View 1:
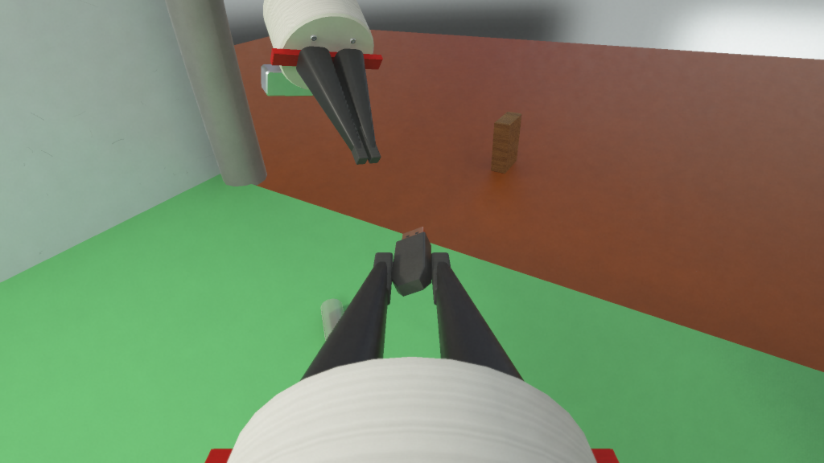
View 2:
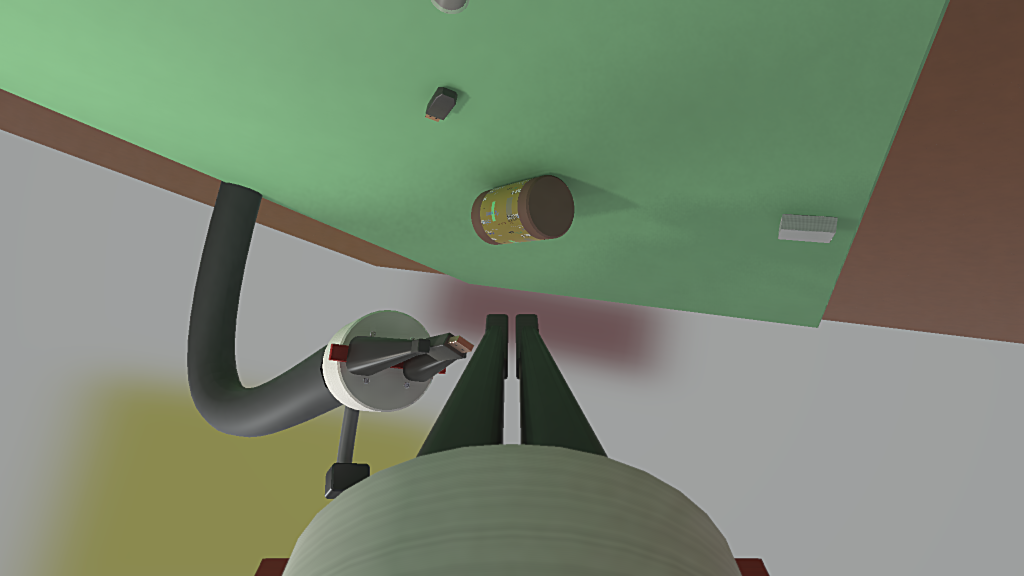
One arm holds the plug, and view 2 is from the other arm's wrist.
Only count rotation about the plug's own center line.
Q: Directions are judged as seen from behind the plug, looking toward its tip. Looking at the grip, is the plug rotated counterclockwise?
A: Yes
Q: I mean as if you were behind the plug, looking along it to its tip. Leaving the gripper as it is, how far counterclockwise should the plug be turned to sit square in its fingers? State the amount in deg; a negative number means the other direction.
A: -23
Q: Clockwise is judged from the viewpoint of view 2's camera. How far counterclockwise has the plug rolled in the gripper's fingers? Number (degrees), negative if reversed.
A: -23
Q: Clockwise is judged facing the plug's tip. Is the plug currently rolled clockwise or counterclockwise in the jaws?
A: Clockwise
